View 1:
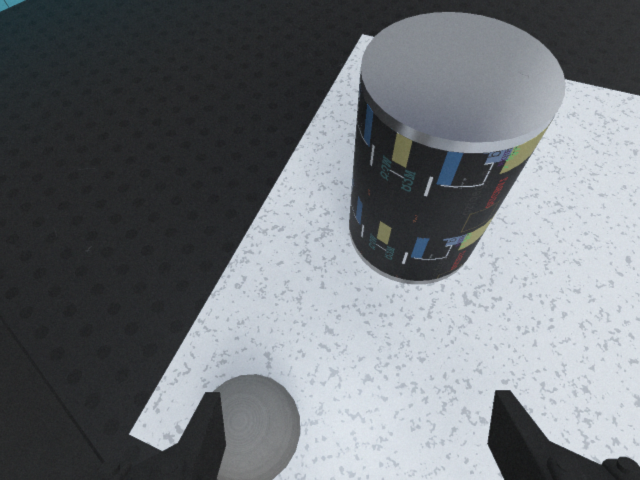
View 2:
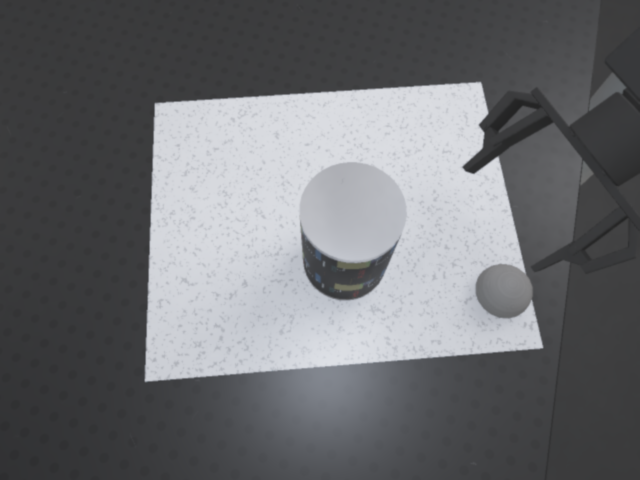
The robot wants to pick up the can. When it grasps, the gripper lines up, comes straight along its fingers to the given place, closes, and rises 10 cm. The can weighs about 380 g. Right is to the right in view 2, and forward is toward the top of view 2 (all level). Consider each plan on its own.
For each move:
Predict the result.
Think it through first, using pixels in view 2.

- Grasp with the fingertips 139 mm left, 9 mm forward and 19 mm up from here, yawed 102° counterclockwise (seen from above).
Open fingertips: [277, 230] and [369, 163]
Their height above the table: 80 mm
Way in: clear.
The fingers overlap it by 17 mm from their tips.
They meet a corner or a slope.
That's too steep for friction to hold.
Answer: It slips out as the fingers close.

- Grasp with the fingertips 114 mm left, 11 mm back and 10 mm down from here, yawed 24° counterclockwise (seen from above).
Open fingertips: [312, 203] and [401, 268]
Their height above the table: 51 mm
Way in: clear.
The fingers overlap it by 48 mm from their tips.
Width at the pads: 73 mm
Once gripped, the pads press on it head-on.
Weight: about 380 g
Center of mass: [348, 237]
The pads can hold that.
Answer: It's held firmly, and lifts cleanly.

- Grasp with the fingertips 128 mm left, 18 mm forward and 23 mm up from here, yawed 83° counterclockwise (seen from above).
Open fingertips: [283, 202] and [392, 165]
Their height above the table: 84 mm
Way in: clear.
The fingers overlap it by 14 mm from their tips.
They meet a corner or a slope.
That's too steep for friction to hold.
Answer: It slips out as the fingers close.

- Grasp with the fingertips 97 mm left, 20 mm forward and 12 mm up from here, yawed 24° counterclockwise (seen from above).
Open fingertips: [332, 155] and [425, 220]
Their height above the table: 74 mm
Way in: clear.
The fingers overlap it by 3 mm from their tips.
They meet a corner or a slope.
That's too steep for friction to hold.
Answer: It slips out as the fingers close.

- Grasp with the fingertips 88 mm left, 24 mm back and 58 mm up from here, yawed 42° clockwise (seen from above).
Open fingertips: [388, 278] and [414, 158]
Their height above the table: 120 mm
Way in: clear.
Between the pads: nothing. They close 3 mm short of it.
Answer: The fingers miss it, and close on air.

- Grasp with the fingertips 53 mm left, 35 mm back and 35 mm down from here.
Open fingertips: [400, 229] and [456, 321]
Their height above the table: 26 mm
Way in: clear.
Between the pads: nothing. They close 9 mm short of it.
Answer: The fingers miss it, and close on air.
